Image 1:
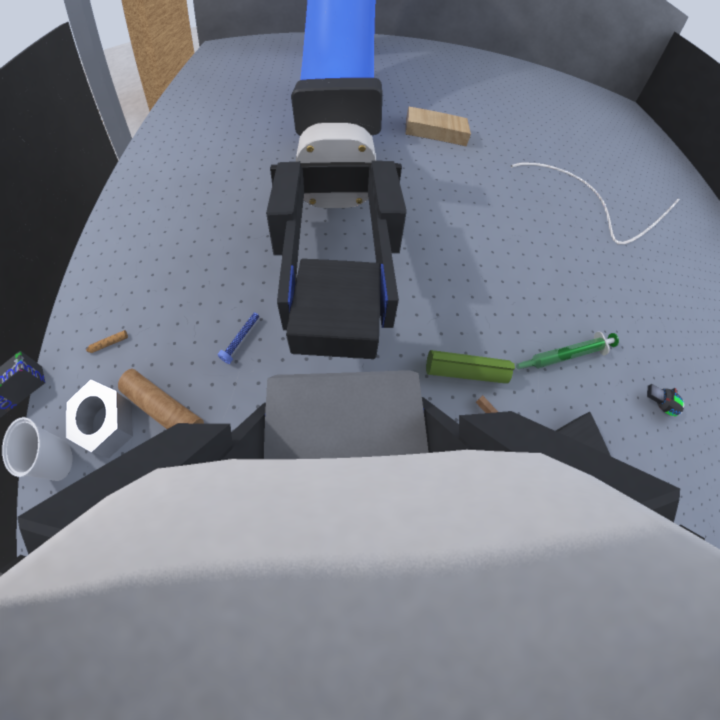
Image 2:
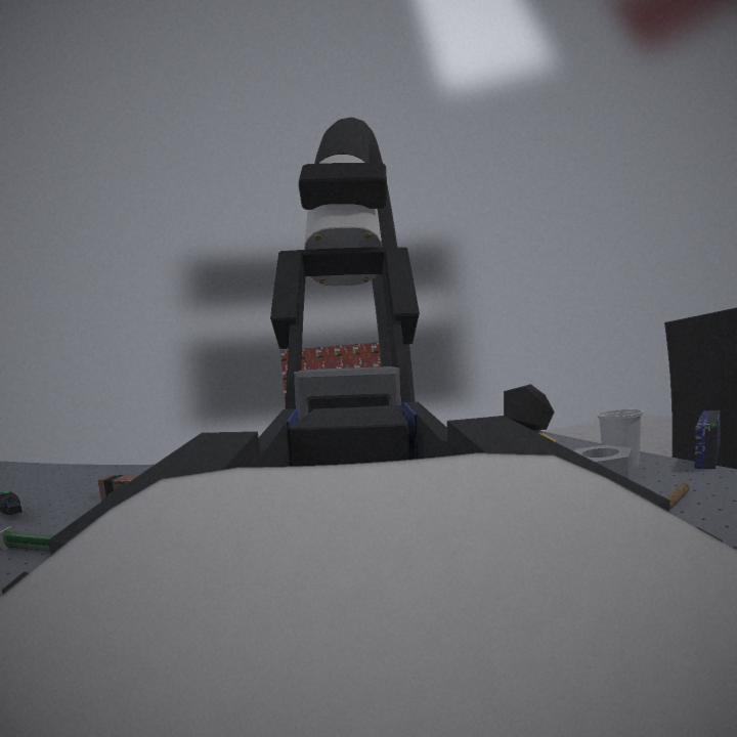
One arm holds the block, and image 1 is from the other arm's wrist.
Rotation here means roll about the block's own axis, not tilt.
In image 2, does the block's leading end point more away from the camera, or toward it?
away
